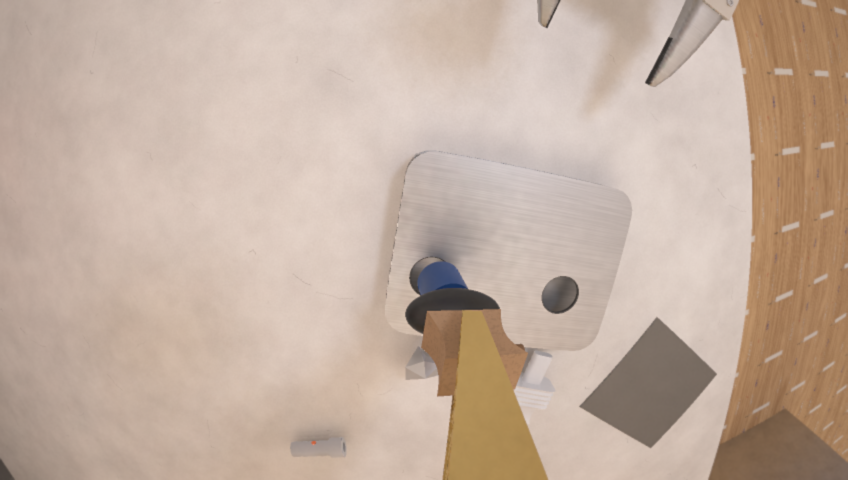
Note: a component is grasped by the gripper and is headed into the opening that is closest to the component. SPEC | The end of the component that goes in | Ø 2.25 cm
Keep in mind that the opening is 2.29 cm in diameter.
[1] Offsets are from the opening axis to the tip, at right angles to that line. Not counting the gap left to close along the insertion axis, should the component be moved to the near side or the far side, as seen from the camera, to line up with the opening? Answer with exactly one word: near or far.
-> far
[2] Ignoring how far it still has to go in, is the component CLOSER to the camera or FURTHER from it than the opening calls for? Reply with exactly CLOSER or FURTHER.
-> CLOSER
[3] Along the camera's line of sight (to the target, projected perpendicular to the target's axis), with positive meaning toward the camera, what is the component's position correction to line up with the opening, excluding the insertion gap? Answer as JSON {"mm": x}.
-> {"mm": -3}
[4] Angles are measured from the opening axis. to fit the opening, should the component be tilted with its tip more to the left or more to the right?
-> right
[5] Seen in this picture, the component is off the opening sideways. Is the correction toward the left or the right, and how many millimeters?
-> Toward the left, 3 mm
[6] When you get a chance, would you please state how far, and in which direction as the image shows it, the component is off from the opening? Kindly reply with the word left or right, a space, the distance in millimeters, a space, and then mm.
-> right 3 mm
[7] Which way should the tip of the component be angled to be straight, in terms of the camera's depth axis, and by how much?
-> Away from the camera, 14°
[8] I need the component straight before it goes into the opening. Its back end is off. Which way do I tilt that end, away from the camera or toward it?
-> Toward the camera.
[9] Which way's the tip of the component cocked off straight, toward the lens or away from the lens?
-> Toward
